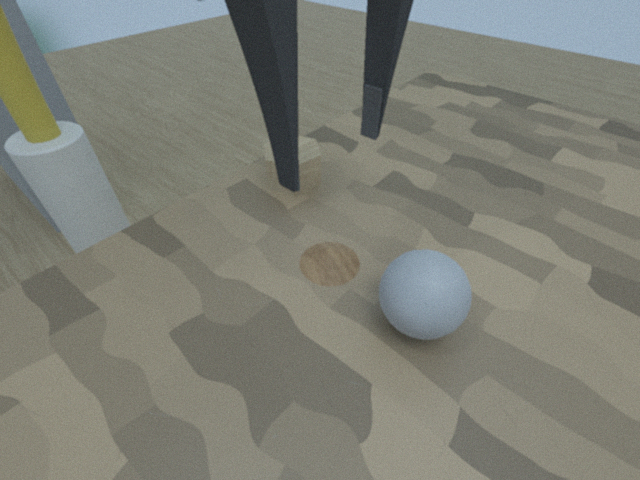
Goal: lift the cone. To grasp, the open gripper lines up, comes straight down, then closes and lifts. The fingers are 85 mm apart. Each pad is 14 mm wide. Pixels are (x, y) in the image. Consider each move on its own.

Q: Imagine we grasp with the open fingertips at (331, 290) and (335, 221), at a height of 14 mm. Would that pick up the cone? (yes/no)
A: no

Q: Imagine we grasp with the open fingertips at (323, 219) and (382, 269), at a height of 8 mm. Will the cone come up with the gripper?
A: No.
